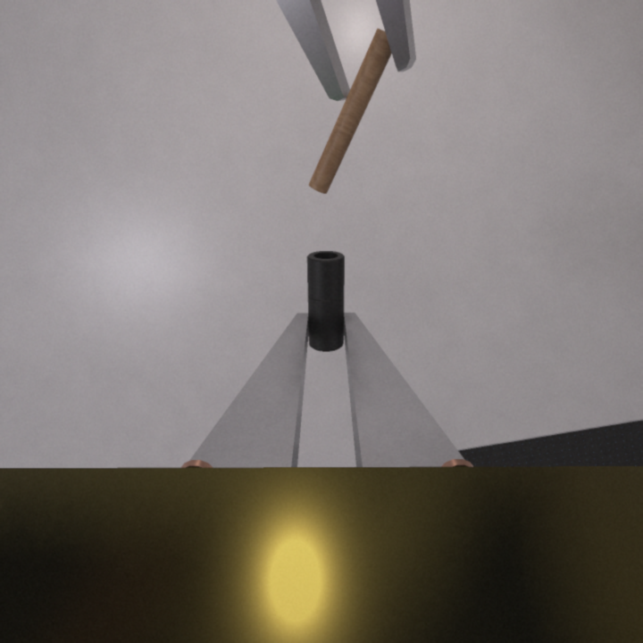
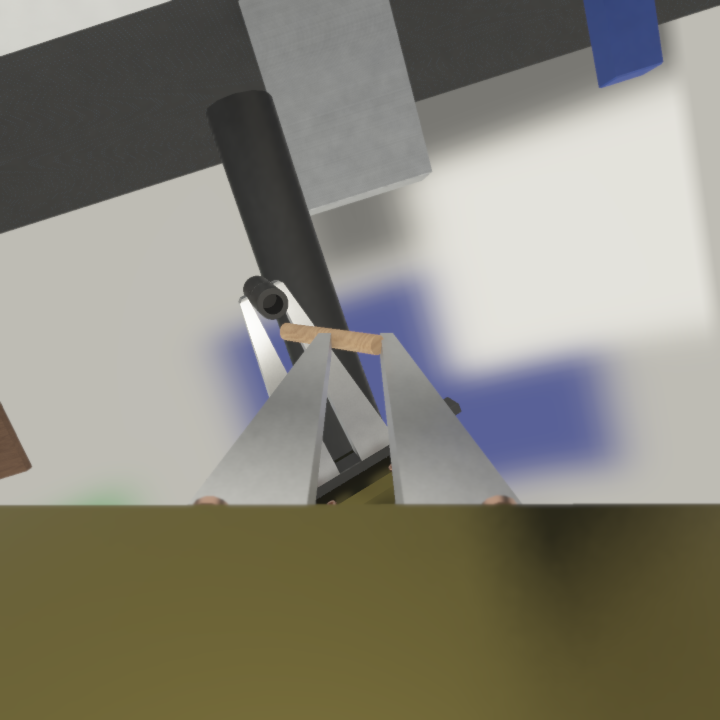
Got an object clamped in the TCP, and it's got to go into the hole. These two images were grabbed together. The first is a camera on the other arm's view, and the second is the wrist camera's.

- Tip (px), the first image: x=317, y=188
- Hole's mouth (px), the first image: x=325, y=255
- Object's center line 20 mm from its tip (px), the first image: x=348, y=121
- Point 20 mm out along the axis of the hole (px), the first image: x=325, y=191
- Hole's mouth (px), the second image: x=273, y=304
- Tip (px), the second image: x=286, y=331
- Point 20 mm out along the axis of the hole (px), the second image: x=285, y=315
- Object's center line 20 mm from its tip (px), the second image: x=326, y=337
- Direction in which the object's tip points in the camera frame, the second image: [-0.73, -0.14, 0.67]
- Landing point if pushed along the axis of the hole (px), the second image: x=273, y=317
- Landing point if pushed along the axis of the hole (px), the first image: x=318, y=259
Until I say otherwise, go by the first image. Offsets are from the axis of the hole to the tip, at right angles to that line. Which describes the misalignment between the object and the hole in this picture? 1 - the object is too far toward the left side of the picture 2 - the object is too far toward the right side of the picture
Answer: 1
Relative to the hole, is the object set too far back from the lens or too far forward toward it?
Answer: Too far forward toward the lens, 4.7 mm.
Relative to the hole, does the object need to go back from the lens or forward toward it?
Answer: Back from the lens, 4.7 mm.
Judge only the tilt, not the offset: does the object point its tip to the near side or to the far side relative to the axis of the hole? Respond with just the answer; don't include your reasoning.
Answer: Far side
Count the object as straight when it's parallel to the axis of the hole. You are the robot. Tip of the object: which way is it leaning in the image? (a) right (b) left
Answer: b
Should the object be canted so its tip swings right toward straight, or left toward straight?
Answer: Right
